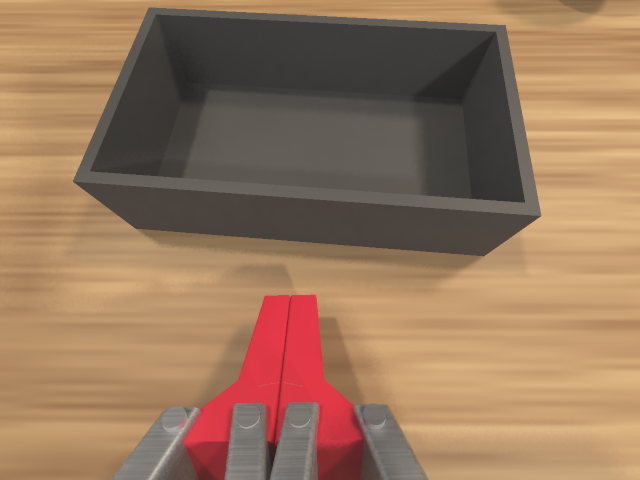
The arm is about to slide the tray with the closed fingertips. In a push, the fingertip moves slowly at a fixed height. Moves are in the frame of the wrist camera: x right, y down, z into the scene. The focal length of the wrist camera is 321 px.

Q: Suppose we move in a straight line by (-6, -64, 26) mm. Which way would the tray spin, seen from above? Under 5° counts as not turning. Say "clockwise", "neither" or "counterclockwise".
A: clockwise

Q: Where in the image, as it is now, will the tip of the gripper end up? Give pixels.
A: (283, 149)

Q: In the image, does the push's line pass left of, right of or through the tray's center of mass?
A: Left of it
